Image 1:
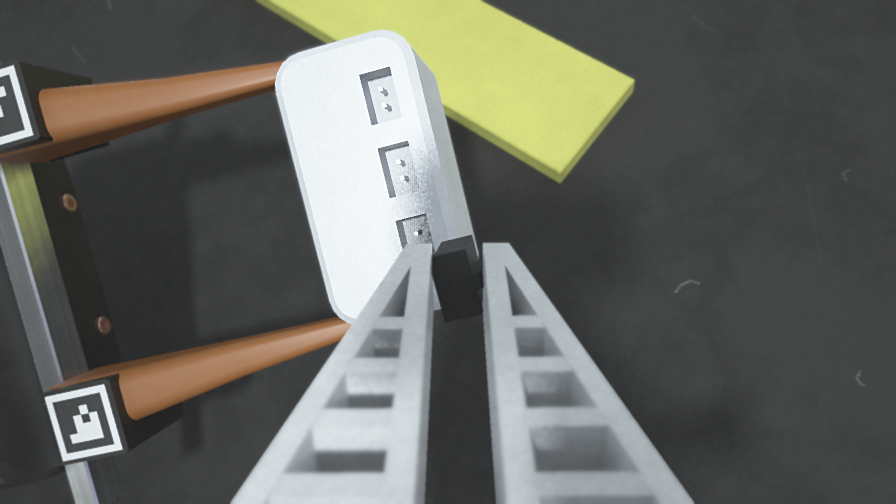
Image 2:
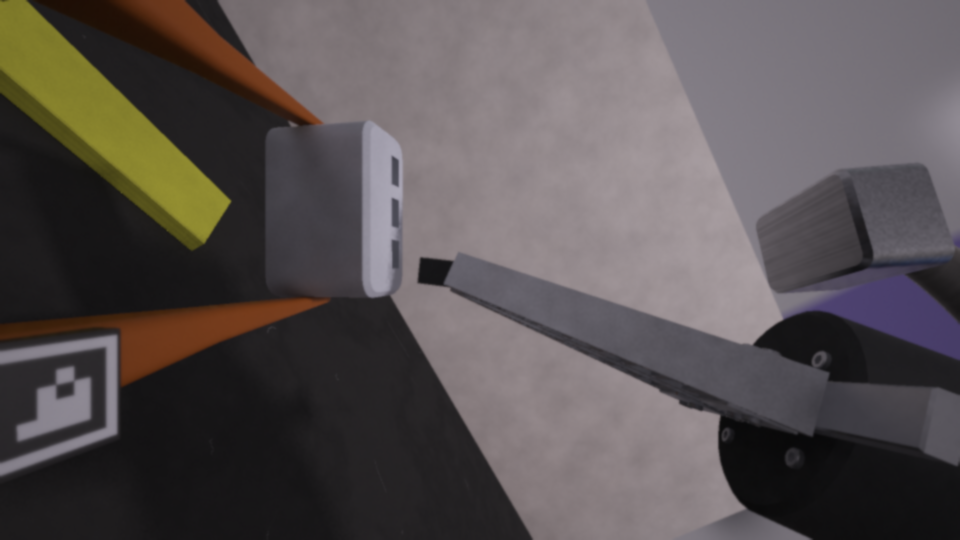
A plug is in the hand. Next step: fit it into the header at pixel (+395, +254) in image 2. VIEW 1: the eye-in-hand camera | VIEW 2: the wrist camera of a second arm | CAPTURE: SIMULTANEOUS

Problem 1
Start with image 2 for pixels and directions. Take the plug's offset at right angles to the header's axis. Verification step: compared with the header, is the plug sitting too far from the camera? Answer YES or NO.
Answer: YES

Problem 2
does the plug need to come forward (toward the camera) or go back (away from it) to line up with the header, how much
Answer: forward, 8 mm

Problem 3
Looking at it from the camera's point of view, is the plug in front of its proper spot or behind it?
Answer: behind

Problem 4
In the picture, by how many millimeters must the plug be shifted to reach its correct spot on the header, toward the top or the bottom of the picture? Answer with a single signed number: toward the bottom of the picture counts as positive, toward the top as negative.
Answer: -5 mm

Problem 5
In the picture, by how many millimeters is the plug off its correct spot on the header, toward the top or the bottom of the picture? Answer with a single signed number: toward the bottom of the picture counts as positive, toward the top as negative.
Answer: +5 mm

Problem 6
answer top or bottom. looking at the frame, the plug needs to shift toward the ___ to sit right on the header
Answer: top

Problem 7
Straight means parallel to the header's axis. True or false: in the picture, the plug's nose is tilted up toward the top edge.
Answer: True

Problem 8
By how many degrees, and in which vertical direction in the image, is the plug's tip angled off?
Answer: 6.6° up

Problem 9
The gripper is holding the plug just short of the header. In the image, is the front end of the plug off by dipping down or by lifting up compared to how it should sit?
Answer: up

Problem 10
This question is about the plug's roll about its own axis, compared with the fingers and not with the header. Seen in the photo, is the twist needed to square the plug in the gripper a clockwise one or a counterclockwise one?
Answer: It's a clockwise twist.

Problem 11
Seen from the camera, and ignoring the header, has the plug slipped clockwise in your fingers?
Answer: No
